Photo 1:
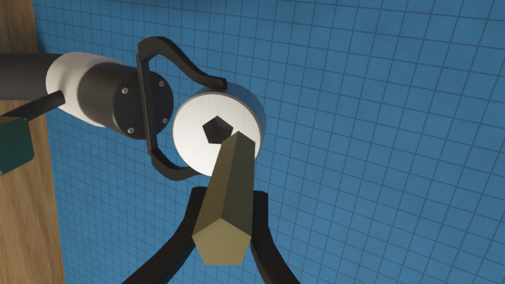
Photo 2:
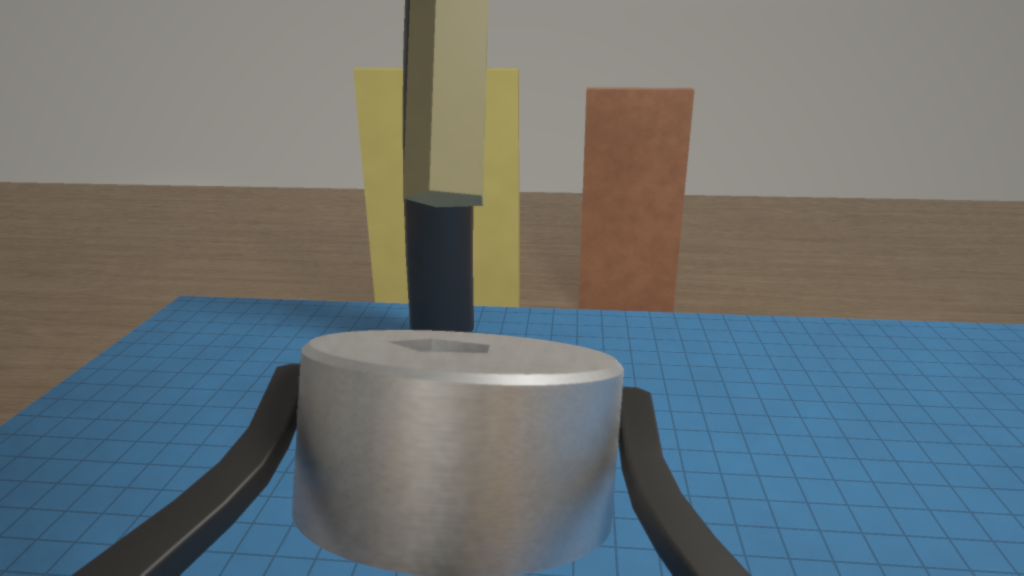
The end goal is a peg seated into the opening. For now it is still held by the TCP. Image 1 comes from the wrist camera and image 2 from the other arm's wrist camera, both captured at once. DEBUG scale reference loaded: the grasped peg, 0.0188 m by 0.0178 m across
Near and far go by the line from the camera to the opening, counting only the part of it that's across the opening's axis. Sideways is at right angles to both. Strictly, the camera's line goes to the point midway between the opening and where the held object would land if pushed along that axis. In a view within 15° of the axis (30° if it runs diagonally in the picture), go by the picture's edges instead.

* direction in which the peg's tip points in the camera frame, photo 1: [0.02, -0.35, 0.94]
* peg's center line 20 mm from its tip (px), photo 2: (449, 112)
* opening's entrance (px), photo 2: (443, 345)

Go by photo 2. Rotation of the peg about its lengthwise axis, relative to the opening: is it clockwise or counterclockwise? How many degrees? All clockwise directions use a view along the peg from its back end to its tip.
1 deg counterclockwise
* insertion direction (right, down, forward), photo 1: [0.13, -0.38, 0.91]
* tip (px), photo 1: (238, 147)
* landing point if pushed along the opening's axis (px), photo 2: (437, 334)
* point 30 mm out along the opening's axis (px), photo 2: (453, 193)
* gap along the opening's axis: 30.5 mm

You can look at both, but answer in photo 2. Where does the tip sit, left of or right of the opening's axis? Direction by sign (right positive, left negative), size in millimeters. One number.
-1.3

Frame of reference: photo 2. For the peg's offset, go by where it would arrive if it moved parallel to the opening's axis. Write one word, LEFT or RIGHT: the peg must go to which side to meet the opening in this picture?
RIGHT

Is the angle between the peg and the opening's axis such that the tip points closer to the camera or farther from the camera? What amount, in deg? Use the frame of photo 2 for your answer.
6 deg closer
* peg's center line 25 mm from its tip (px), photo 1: (235, 165)
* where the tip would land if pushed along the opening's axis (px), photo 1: (246, 128)
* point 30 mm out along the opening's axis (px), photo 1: (206, 149)

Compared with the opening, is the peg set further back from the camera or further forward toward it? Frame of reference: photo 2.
Further back

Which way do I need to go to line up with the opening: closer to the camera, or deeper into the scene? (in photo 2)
Closer to the camera.
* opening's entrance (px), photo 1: (217, 131)
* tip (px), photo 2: (446, 199)

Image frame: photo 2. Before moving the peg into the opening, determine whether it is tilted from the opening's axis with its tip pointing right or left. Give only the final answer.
right
